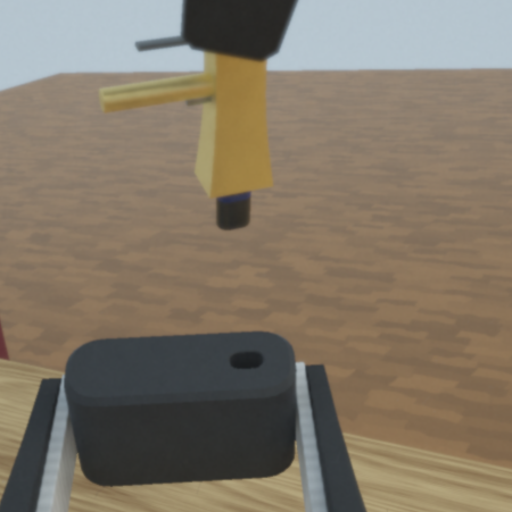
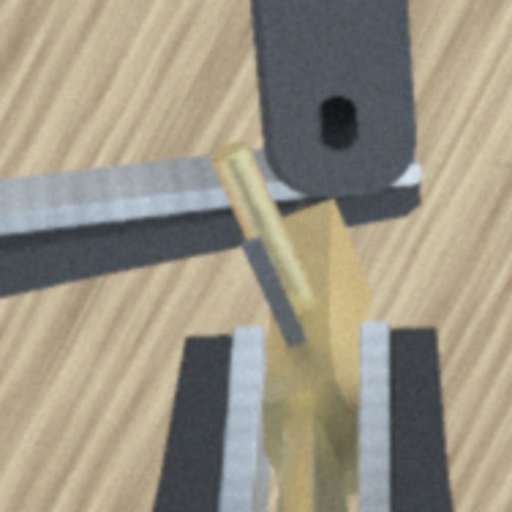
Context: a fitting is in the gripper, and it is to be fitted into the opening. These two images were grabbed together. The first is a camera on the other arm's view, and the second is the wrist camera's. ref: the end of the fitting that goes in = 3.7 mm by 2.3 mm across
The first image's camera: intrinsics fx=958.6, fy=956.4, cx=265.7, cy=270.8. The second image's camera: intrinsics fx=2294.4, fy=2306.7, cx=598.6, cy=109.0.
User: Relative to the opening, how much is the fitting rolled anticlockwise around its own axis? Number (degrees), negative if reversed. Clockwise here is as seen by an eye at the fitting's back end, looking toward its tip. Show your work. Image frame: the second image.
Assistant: Across its tip, its midline runs from (299, 229) to (332, 216)
Matched to the opening, that would run from (297, 224) to (334, 221)
So it's rolled about 18° anticlockwise
So: 18
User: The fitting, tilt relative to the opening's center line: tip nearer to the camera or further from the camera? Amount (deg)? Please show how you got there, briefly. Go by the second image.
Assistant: If it were straight, the fitting would be seen about 22° from end-on
It's seen about 24° from end-on
Its back end leans 24 - 22 = 2° further from the camera, so its tip points nearer to the camera
So: nearer, 2 deg
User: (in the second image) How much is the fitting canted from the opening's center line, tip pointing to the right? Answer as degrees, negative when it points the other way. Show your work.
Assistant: Tip at (316, 223)
30 mm back along its center line: (315, 457)
If it were straight, that would be at (304, 436)
The difference has a component of 11.8 px to the right
At about 19.23 px/mm, that's 11.8 / 19.23 = 0.6 mm
Its back end leans asin(0.6 / 30) = 1° that way, so its tip points to the left
So: -1
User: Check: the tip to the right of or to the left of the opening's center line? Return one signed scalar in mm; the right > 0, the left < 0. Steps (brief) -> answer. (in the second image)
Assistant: Tip at (316, 223), opening at (337, 123)
Gap along the axis ≈ 21.9 mm
Pushed straight in, it lands at (322, 112)
Its miss has a component of 16.4 px to the left
Scale that way ≈ 13.67 px/mm
Offset = 16.4 / 13.67 = 1.2 mm
So: -1.2
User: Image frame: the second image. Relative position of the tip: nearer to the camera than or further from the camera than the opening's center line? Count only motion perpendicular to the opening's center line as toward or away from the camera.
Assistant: nearer
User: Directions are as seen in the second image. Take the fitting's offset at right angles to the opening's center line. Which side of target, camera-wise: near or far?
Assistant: Near.
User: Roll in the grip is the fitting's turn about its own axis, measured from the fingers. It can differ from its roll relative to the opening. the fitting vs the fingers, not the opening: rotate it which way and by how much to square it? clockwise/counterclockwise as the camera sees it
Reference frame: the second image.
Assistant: clockwise, 19°
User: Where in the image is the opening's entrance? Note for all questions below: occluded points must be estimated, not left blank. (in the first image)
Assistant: (246, 359)
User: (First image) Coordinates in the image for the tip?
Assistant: (233, 223)
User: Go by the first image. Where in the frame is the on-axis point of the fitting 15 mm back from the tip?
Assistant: (234, 97)
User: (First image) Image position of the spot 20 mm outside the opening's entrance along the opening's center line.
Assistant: (242, 230)
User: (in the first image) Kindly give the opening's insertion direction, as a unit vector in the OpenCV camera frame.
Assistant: [0.01, 0.76, 0.65]
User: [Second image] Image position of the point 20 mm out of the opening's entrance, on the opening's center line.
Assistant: (334, 225)
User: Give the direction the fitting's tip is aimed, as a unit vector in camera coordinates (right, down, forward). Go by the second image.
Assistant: [-0.11, -0.36, 0.93]
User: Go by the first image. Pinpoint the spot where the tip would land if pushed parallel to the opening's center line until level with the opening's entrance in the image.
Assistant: (238, 366)
